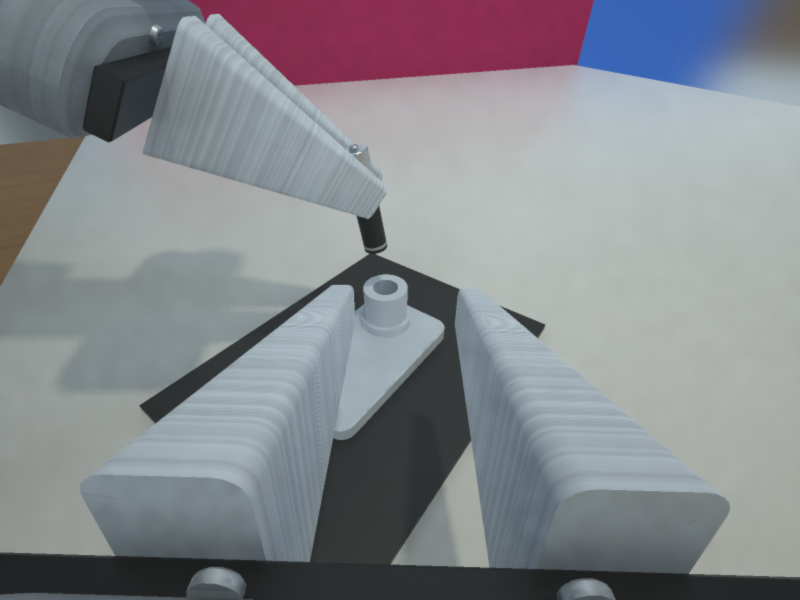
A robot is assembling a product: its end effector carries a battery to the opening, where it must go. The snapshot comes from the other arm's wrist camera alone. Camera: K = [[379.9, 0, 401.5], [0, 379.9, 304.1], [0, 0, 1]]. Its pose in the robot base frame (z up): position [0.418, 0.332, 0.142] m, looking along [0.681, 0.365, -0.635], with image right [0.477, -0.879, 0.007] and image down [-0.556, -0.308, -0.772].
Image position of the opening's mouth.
(385, 287)
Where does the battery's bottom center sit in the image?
(376, 248)
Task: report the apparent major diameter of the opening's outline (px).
25
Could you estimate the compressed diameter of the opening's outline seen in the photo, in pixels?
15
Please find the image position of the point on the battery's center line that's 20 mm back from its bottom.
(367, 207)
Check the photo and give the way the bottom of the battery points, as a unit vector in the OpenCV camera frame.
[0.15, 0.76, 0.63]
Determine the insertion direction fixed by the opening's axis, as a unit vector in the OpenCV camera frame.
[-0.01, 0.77, 0.64]
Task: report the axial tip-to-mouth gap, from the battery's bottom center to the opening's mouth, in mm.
20.1
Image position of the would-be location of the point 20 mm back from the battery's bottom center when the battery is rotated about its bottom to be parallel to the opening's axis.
(374, 206)
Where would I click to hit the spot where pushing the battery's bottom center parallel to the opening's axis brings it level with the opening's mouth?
(377, 284)
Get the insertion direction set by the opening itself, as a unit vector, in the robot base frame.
[0.00, 0.00, -1.00]
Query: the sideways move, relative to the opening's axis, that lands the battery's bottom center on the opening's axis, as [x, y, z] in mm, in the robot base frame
[-0.3, -4.6, 0.0]
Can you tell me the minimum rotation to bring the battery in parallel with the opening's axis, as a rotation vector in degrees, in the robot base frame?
[8, 4, 0]
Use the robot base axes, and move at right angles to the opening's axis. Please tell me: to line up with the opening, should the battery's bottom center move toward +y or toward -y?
-y
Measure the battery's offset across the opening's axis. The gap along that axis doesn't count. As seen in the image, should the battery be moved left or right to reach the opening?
Right
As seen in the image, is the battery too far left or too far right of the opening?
Too far left
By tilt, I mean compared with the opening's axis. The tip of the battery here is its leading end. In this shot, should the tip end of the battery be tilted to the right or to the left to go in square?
It should be tilted to the left.
